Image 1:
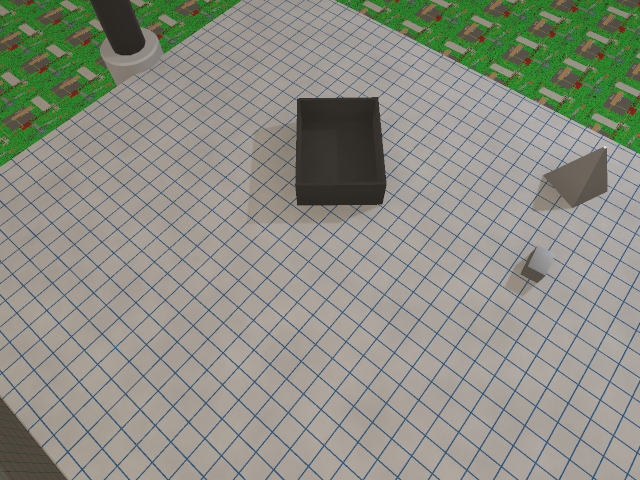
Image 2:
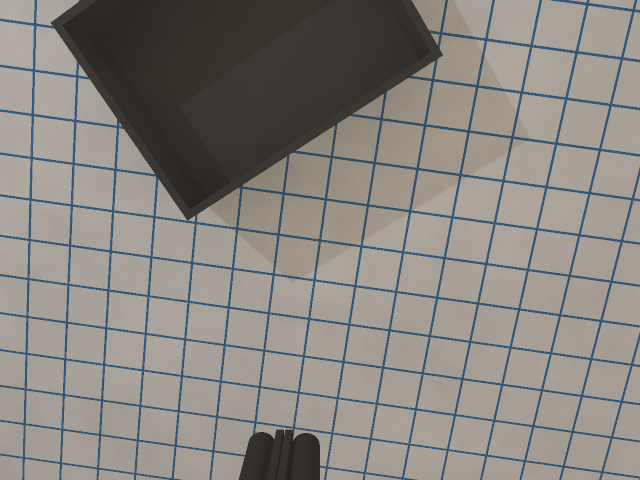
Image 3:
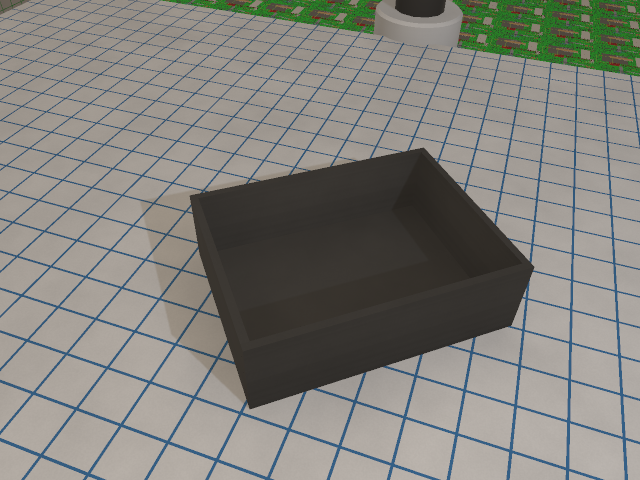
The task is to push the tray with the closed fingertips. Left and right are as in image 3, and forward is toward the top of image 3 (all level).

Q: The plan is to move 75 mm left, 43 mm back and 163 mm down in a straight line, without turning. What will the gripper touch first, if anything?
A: Nothing
